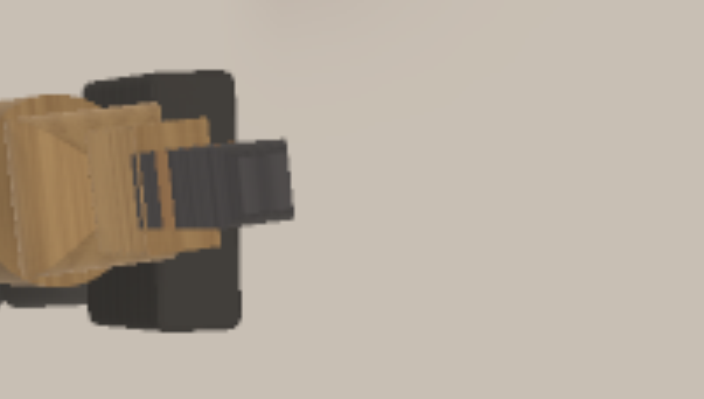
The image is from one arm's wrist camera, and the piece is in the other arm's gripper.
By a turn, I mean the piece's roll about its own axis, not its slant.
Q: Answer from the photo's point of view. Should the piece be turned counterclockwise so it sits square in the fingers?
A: No
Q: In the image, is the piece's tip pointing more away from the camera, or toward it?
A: Toward
